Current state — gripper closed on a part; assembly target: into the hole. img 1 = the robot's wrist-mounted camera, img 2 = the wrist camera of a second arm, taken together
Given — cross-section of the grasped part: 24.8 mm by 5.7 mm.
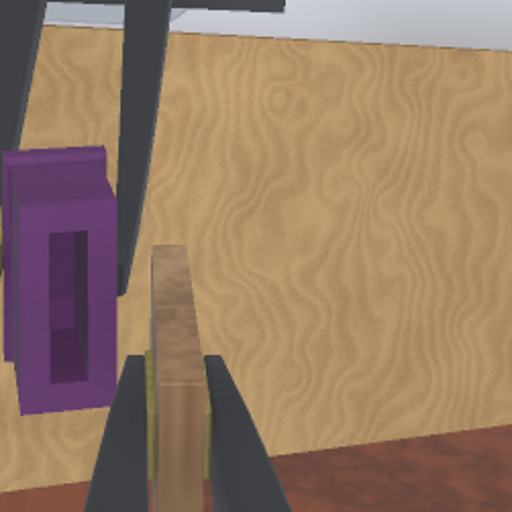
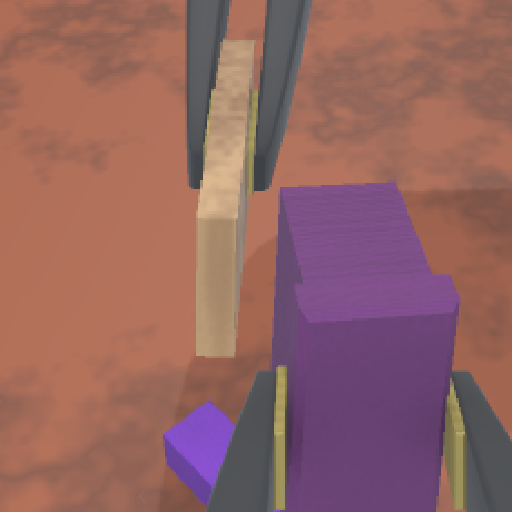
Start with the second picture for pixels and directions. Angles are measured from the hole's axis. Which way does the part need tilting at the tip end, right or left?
Right

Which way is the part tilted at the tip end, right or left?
Left

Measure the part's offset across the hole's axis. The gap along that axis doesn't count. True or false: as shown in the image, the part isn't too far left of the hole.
False

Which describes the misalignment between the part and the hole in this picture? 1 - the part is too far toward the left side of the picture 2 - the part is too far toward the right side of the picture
1
